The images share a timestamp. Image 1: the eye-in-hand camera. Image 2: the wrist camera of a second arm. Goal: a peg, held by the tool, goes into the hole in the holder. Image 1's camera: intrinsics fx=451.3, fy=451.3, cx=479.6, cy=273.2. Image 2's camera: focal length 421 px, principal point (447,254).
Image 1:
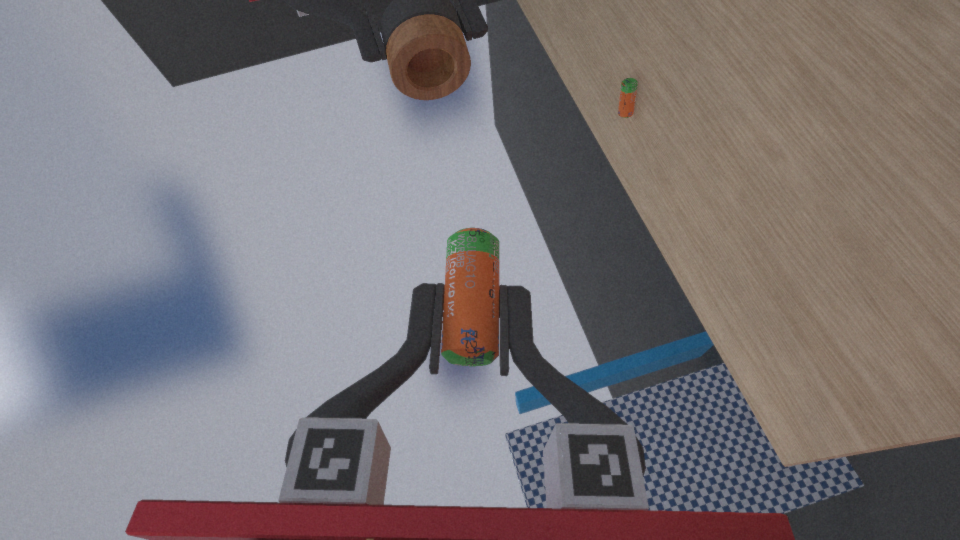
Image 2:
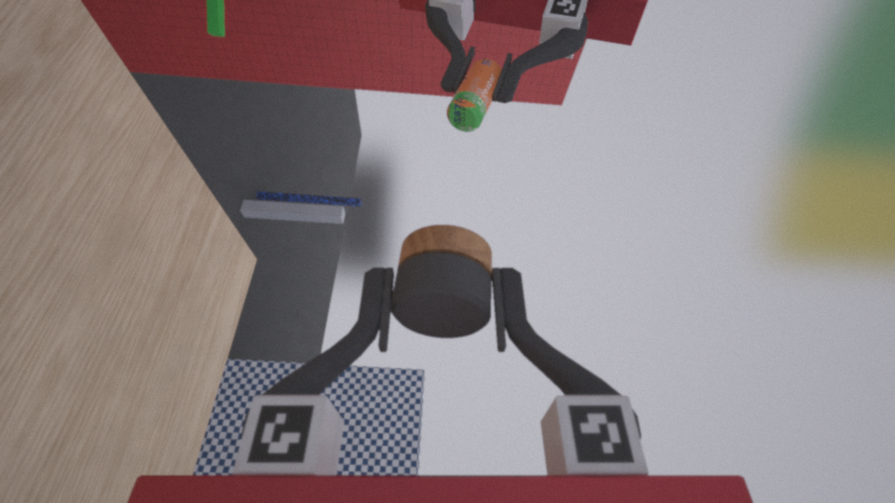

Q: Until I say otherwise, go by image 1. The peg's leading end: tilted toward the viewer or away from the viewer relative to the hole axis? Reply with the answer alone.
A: away

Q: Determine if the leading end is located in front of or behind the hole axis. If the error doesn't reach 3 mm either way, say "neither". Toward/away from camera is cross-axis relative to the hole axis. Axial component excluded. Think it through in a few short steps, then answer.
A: Image 1: leading end at (473,236), hole at (431,70)
Image 2: leading end at (462,119), hole at (446,253)
Let g be the gap along the axis, d the offset away from image 1's camera, and s the offset to the right in image 1
s ≈ -0.7 mm
In image 1 it looks 47.9 mm out along the axis: 0.7 g + 0.72 d = 47.9
In image 2 it looks 57.9 mm out along the axis: 0.8 g - 0.6 d + 0.03 s = 57.9
Solving: g = 70.7 mm, d = -2.2 mm
So: neither

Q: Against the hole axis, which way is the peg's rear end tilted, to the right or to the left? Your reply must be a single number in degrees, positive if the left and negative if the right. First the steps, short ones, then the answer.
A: Leading end at (473,236)
30 mm back along its center line: (470,332)
If it were straight, that would be at (497,329)
The difference has a component of 26.9 px to the left
At about 3.53 px/mm, that's 26.9 / 3.53 = 7.6 mm
Its rear end leans asin(7.6 / 30) = 15° that way, so its leading end points to the right
So: 15
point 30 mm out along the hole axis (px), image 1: (448,135)
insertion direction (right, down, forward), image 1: [-0.24, -0.90, 0.36]
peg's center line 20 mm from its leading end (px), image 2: (476,93)
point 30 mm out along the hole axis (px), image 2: (453,189)
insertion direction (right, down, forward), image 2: [-0.08, 0.80, -0.60]
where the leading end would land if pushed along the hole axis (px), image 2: (449,249)
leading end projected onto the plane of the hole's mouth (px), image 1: (428,66)

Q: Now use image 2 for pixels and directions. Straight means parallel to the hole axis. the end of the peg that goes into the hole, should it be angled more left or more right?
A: right
